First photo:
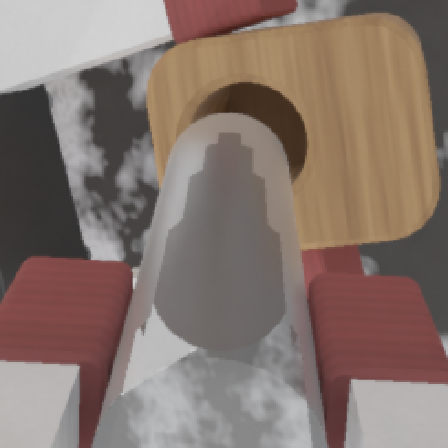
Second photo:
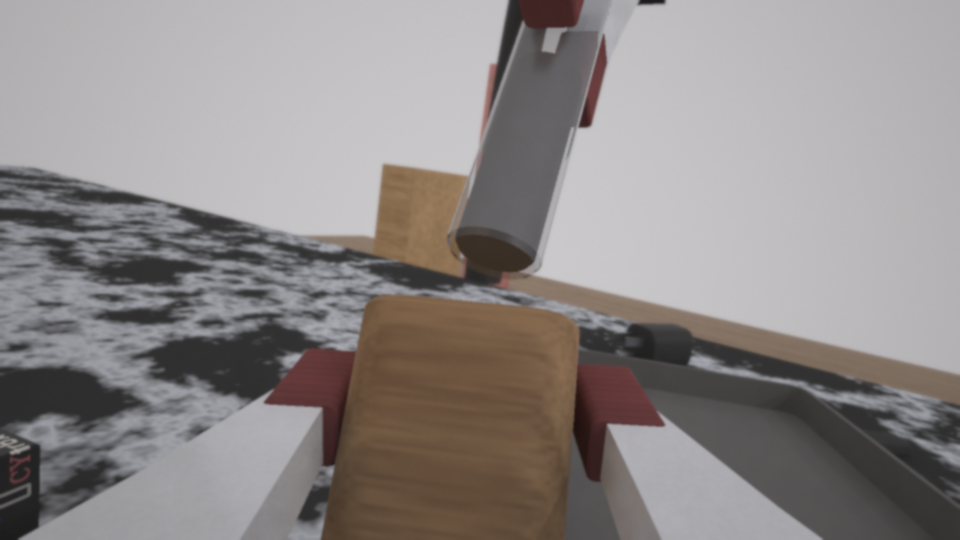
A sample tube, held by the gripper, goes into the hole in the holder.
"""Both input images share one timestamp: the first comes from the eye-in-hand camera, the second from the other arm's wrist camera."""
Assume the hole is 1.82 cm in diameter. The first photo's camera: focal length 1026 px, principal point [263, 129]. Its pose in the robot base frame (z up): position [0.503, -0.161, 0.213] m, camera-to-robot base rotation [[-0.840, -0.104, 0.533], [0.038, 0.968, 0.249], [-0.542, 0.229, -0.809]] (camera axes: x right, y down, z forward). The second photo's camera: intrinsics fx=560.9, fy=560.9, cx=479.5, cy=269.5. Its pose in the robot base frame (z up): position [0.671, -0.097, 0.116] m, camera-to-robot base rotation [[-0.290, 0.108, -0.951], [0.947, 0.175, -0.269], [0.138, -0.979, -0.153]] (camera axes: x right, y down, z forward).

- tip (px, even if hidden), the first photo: [228, 169]
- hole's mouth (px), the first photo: [245, 144]
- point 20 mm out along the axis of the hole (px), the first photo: [220, 166]
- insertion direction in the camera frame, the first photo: [0.14, -0.12, 0.98]
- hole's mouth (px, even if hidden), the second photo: [473, 320]
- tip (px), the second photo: [492, 258]
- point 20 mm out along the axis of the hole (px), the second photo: [488, 208]
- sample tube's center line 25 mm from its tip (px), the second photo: [528, 141]
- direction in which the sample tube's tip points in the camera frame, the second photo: [-0.28, 0.87, -0.40]
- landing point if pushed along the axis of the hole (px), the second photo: [484, 320]
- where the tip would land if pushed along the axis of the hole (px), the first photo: [240, 157]
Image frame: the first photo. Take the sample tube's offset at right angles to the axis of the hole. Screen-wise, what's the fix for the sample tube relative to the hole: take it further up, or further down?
Take it further up on the screen.
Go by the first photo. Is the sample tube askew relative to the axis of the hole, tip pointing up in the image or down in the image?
up
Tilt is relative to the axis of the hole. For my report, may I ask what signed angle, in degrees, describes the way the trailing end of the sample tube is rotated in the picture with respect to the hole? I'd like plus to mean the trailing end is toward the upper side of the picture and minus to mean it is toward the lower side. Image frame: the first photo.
-7°
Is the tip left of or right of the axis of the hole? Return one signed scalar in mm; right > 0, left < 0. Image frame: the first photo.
-0.7
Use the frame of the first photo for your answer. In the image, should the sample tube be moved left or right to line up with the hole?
Right
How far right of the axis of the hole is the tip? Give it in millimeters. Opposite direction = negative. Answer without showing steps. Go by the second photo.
1.7
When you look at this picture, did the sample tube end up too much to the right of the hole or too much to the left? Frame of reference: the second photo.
right
